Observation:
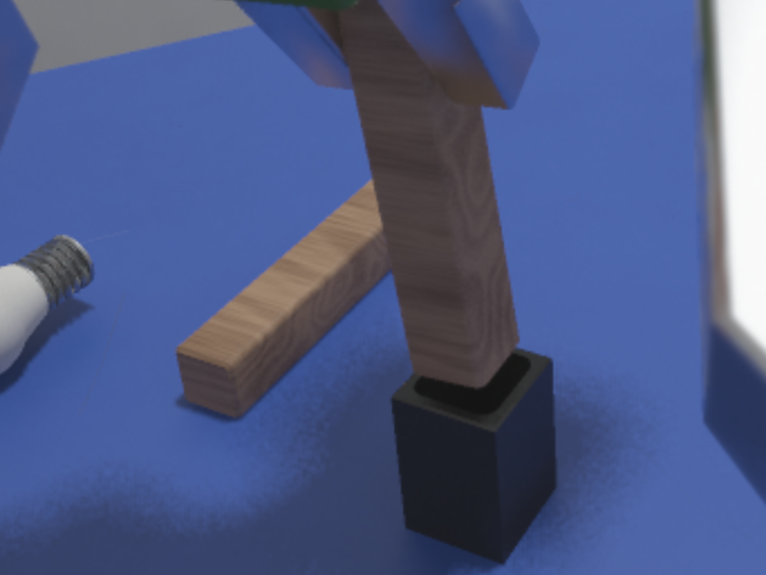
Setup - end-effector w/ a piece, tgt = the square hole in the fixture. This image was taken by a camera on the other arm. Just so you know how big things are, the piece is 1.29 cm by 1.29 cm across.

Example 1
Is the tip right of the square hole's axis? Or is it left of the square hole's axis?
Left
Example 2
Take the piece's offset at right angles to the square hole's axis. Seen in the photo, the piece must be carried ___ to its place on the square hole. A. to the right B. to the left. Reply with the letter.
A
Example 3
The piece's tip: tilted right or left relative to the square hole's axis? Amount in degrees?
5° right
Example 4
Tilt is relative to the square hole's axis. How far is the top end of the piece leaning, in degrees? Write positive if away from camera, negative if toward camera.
+2°
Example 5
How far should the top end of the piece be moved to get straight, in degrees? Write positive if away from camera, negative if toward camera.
-2°
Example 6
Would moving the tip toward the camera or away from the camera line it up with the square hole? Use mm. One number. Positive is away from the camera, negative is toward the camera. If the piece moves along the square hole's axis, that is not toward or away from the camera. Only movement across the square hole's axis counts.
1.0
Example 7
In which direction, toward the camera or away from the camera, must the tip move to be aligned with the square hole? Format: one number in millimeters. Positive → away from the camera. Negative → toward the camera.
1.0
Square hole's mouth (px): (473, 375)
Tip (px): (467, 358)
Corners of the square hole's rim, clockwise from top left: (457, 335), (536, 360), (490, 418), (407, 391)
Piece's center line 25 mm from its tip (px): (441, 222)
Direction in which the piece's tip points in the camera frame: [0.09, 0.89, 0.44]
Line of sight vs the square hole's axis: 50°
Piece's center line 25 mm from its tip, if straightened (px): (457, 224)
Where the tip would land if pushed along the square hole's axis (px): (469, 380)
